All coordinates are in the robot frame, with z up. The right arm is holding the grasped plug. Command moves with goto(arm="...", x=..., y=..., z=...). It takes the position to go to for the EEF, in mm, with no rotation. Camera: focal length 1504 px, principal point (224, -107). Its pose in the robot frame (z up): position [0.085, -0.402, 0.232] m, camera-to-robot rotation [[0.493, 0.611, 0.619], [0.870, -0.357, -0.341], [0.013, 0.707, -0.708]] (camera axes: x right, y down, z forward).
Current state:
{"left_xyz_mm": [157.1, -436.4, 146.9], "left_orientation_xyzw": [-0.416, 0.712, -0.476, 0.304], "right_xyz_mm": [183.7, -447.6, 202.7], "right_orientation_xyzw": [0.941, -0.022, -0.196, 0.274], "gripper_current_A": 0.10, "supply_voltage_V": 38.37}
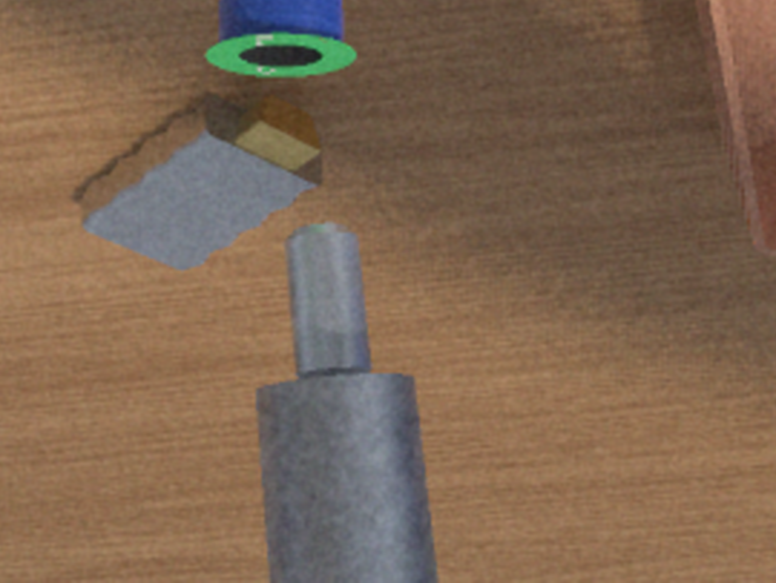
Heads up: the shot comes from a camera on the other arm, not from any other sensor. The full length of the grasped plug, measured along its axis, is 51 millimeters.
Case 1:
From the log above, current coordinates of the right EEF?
[183.7, -447.6, 202.7]
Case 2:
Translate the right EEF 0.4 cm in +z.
goto(arm="right", x=183.7, y=-447.6, z=206.7)
